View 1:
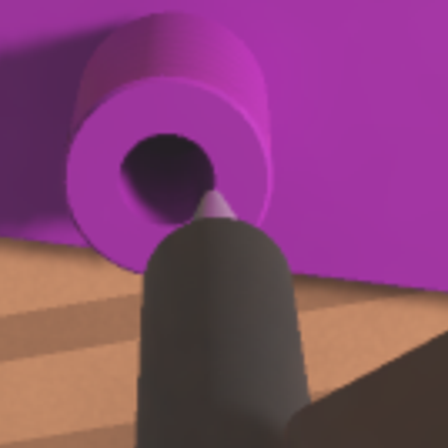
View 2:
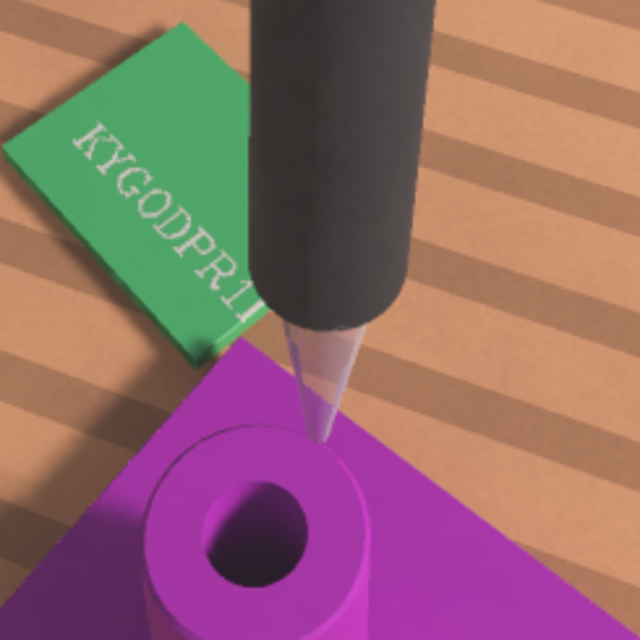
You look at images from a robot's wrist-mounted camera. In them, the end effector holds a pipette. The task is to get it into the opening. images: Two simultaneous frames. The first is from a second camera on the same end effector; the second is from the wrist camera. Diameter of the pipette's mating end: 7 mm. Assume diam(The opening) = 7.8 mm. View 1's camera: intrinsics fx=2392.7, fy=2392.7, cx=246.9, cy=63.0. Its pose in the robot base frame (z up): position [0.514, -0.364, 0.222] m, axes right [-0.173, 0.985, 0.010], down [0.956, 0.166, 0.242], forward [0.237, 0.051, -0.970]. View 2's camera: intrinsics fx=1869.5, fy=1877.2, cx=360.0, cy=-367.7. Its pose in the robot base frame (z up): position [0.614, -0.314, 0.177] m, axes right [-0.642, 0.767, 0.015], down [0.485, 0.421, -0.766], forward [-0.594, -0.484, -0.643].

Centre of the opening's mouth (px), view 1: (166, 179)
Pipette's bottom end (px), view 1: (212, 199)
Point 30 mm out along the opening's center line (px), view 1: (156, 306)
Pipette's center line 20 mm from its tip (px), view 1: (217, 282)
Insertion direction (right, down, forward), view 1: [-0.01, -0.24, 0.97]
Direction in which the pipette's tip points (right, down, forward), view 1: [-0.03, -0.22, 0.98]
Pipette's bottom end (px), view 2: (318, 433)
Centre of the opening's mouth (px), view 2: (255, 533)
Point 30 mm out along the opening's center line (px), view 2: (245, 315)
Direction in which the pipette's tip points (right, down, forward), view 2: [-0.04, 0.77, 0.63]
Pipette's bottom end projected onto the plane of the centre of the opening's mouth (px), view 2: (317, 527)
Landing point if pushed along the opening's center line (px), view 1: (213, 147)

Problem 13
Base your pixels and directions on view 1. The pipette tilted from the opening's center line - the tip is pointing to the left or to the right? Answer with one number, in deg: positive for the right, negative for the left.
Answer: -1

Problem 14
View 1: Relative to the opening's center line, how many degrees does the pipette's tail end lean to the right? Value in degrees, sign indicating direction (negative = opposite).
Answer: 1

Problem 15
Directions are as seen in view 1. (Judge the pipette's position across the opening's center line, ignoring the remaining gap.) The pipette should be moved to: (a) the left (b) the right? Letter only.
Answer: a

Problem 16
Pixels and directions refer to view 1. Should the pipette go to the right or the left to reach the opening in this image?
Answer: The left

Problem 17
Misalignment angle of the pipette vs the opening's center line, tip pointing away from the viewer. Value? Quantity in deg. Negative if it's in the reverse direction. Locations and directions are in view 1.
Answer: 1

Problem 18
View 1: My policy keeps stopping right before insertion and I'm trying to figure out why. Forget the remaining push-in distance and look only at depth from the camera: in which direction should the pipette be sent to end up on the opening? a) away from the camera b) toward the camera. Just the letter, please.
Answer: a

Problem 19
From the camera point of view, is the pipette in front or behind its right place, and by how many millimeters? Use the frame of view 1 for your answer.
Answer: In front, 2.9 mm
